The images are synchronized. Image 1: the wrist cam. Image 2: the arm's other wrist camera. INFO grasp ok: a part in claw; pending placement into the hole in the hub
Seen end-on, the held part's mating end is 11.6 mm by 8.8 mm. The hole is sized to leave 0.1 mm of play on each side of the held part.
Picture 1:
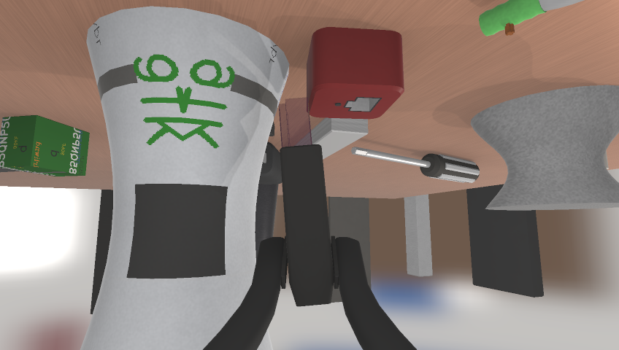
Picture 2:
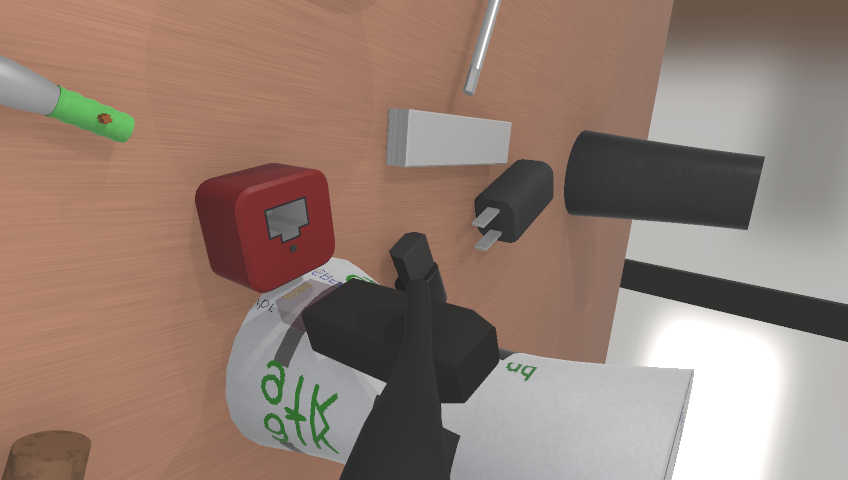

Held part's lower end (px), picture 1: (297,105)
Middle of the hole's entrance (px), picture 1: (364,104)
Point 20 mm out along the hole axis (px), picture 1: (365,166)
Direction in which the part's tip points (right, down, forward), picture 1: [-0.09, -0.98, 0.19]
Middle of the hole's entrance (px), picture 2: (287,217)
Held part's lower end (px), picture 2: (296,299)
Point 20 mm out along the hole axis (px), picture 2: (344,232)
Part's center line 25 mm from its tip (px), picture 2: (362,322)
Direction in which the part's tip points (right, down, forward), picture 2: [-0.77, -0.13, 0.62]
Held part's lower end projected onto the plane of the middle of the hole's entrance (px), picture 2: (291,297)
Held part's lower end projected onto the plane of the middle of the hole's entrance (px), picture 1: (297,98)
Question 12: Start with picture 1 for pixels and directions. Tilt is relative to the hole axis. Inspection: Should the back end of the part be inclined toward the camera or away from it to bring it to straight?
The back end should be inclined 2° away from the camera.
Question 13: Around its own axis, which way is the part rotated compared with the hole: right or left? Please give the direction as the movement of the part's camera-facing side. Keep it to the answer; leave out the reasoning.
Left
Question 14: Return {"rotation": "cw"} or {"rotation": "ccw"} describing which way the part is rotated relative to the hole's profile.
{"rotation": "ccw"}
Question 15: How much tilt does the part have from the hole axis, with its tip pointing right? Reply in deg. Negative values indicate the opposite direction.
-5
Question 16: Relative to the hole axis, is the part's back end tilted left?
No
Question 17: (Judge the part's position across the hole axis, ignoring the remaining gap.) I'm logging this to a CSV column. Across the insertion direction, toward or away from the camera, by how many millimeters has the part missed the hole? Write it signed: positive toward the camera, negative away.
6.6
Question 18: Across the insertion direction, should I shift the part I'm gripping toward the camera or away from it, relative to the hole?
I should shift it away from the camera.
